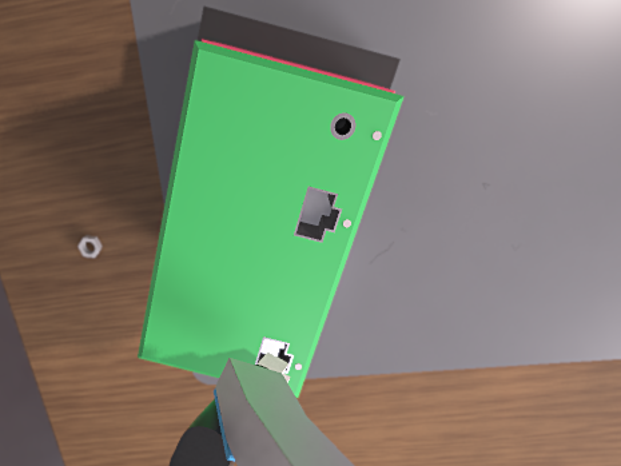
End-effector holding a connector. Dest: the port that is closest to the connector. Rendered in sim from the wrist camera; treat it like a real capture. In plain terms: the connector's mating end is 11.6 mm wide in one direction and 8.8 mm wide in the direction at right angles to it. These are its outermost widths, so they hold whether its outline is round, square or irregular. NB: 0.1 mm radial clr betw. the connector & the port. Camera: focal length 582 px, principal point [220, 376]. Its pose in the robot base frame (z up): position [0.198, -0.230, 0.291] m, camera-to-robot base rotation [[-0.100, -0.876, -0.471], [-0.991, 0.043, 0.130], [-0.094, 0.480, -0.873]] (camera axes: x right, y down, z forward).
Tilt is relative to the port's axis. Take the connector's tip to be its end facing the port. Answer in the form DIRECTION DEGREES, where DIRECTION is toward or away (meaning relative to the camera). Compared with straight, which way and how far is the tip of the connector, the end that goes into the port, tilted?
away 6

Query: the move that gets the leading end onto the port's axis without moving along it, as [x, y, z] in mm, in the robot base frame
[0.1, 0.0, 0.0]

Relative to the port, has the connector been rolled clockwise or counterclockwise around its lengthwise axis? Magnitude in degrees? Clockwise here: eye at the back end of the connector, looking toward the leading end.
Clockwise, 10°

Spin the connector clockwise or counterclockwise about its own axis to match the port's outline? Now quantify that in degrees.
Counterclockwise, 10°

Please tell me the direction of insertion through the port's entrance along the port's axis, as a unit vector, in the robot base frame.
[0.00, 0.00, -1.00]

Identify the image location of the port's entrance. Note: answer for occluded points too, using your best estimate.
[270, 359]

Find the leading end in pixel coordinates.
[269, 374]

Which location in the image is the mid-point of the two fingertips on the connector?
[223, 429]

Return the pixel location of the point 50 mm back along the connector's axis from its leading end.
[200, 460]

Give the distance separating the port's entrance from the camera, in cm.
17.1 cm

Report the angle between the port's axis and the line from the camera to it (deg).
27°

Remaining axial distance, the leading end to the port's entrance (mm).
9.0 mm

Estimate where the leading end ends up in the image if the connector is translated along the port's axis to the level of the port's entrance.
[270, 359]

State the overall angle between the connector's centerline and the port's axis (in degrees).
17°
